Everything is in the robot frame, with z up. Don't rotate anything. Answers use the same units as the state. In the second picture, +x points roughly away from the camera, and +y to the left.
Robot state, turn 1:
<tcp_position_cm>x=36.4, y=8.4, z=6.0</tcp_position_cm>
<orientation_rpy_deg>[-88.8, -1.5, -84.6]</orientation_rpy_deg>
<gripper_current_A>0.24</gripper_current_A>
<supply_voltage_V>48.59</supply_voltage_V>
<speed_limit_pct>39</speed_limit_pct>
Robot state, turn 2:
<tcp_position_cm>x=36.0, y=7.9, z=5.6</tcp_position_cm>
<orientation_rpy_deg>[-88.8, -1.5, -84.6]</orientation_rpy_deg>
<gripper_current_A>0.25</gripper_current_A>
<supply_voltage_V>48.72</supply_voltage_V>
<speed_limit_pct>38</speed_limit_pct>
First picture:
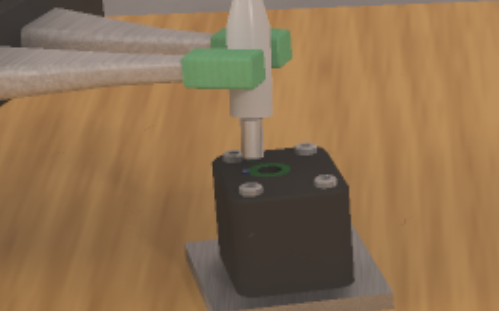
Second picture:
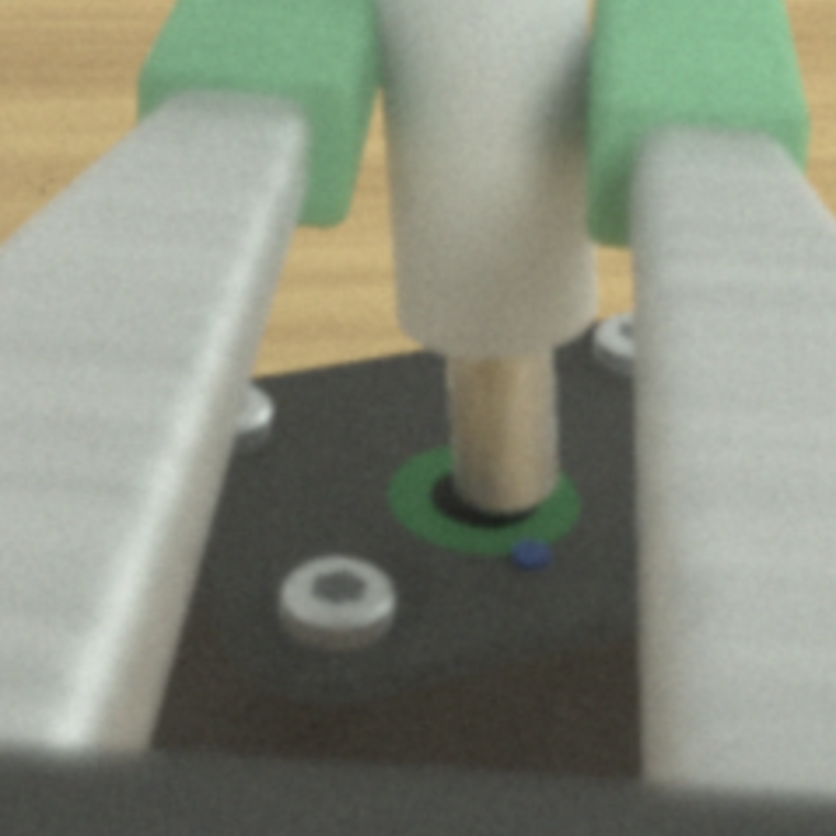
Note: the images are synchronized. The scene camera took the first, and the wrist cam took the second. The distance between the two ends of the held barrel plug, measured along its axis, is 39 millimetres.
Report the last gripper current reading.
0.25 A
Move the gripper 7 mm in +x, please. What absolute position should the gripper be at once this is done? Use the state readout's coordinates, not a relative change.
x=36.7, y=7.9, z=5.6
